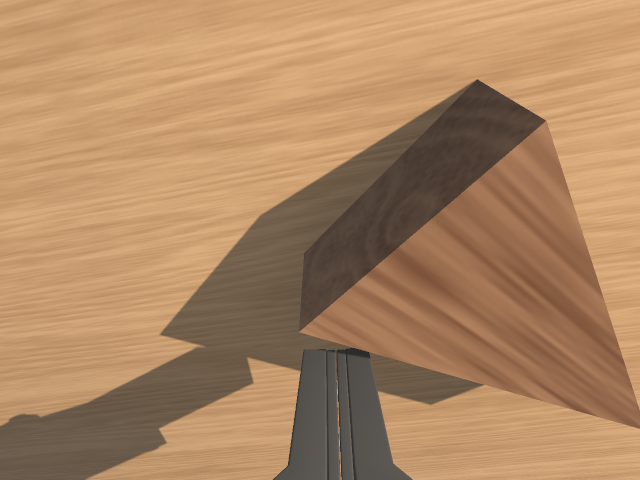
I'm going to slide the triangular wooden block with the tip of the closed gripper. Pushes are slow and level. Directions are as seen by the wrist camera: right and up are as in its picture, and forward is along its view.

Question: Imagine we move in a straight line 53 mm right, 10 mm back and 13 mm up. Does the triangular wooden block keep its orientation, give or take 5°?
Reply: No
